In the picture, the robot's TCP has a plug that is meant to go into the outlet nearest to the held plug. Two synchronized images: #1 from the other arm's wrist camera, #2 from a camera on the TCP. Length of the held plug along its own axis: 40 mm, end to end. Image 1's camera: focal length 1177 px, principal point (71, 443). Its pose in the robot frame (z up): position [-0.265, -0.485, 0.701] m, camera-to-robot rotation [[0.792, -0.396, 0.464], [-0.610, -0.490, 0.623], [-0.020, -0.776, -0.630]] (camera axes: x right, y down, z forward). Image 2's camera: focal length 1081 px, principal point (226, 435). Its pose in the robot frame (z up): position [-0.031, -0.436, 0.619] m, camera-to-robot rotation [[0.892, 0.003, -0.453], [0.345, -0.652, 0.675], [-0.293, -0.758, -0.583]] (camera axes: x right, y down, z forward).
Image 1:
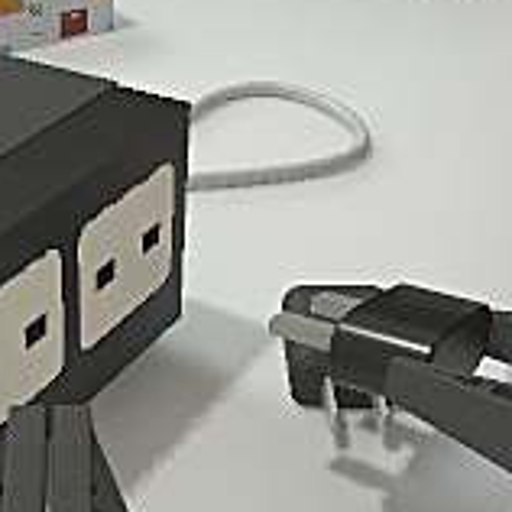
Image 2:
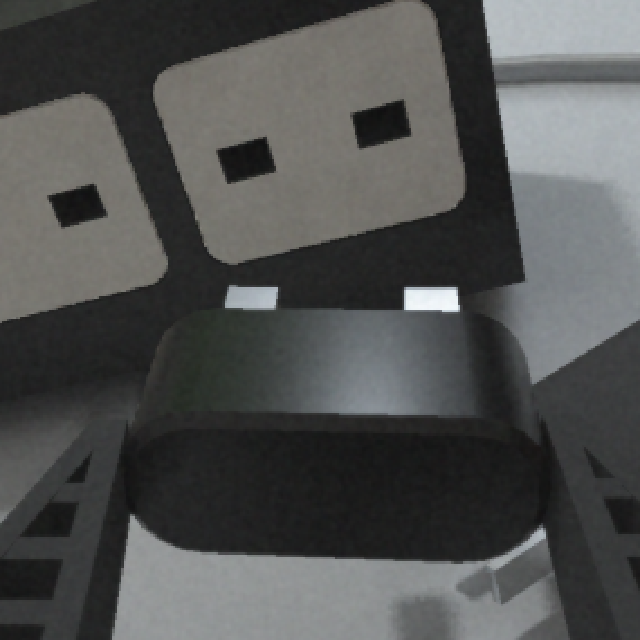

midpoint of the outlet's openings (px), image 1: (128, 256)
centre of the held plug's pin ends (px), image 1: (296, 311)
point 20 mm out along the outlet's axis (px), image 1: (197, 278)
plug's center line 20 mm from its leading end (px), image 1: (374, 332)
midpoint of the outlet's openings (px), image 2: (313, 143)
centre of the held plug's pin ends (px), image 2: (341, 300)
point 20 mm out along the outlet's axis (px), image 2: (315, 199)
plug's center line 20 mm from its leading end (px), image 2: (336, 384)
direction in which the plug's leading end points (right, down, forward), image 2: [0.11, -0.57, 0.81]
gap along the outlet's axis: 46 mm
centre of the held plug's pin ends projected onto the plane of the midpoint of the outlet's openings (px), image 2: (331, 151)
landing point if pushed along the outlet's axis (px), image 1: (133, 259)
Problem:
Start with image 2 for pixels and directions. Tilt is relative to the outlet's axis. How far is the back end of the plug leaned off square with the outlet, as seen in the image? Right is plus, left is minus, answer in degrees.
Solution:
-3°
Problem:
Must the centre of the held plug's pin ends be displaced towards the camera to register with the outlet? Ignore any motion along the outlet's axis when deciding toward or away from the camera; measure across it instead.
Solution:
yes
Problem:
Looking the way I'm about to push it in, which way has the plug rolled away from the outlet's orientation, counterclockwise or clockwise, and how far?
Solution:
Clockwise, 14°.
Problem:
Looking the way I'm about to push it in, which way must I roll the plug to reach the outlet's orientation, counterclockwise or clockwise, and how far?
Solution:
Counterclockwise, 14°.
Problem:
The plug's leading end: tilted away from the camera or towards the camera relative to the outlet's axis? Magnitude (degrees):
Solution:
4° away
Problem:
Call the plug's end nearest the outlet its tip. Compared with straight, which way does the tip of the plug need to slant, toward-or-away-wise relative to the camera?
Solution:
Toward the camera
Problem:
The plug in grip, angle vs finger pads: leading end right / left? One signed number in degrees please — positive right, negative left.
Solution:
3
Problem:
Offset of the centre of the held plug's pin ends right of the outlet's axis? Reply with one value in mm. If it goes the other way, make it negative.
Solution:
3
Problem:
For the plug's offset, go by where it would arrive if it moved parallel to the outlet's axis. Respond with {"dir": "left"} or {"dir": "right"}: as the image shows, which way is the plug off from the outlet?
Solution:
{"dir": "right"}
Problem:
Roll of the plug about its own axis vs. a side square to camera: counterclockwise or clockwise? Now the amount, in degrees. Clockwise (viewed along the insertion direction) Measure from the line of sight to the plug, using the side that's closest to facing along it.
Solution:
2° counterclockwise
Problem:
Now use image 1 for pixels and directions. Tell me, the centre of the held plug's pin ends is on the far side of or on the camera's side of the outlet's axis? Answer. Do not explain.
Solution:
far side
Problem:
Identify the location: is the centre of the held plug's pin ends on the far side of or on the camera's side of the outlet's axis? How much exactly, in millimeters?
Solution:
3 mm to the far side
